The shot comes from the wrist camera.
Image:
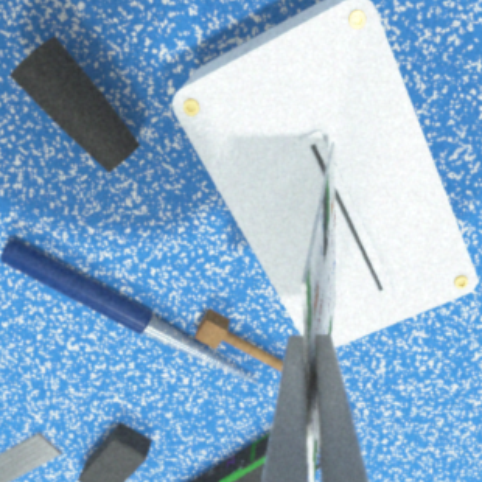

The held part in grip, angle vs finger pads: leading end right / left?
right
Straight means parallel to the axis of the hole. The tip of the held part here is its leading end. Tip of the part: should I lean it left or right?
Left.
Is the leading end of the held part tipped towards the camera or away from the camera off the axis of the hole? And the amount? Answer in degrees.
towards, 2 degrees
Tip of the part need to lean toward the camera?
No
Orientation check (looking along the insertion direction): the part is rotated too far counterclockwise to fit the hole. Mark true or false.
False
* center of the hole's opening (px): (349, 222)
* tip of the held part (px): (334, 226)
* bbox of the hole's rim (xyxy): [311, 146, 383, 290]
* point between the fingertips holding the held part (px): (311, 362)
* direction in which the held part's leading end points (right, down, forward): [0.09, -0.57, 0.81]
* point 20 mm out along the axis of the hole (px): (352, 247)
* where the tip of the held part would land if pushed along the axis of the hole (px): (333, 223)
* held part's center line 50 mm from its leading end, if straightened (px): (340, 300)
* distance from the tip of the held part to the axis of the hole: 5.0 mm
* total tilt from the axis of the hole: 6 degrees
